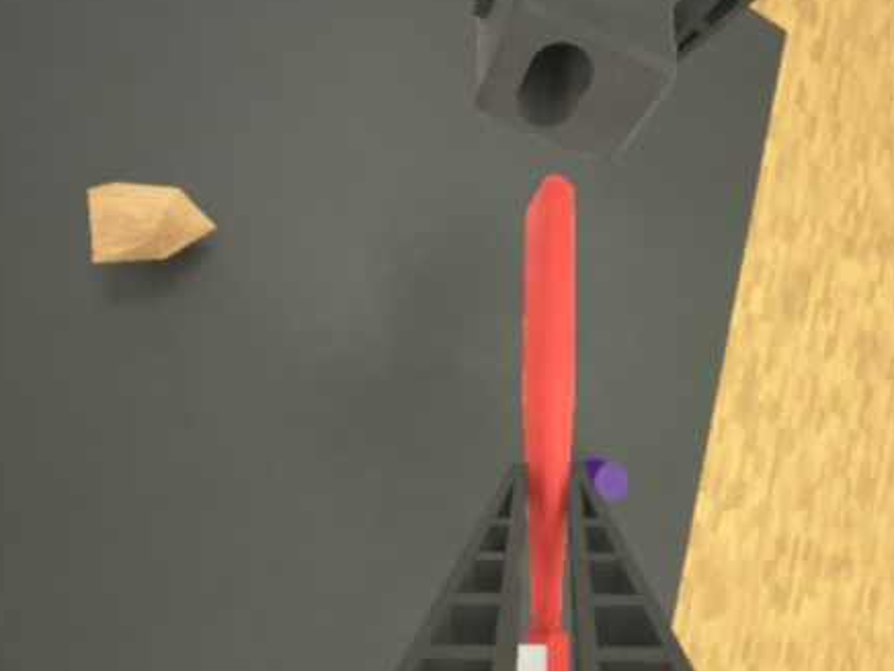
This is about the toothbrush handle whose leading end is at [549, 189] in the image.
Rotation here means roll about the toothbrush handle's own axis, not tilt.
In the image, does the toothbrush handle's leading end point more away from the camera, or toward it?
Away

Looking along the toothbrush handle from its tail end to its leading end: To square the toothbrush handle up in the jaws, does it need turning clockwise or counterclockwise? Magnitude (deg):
Counterclockwise, 25 degrees

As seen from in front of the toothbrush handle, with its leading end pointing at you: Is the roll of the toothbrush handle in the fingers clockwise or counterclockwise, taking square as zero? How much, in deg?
Counterclockwise, 25 degrees
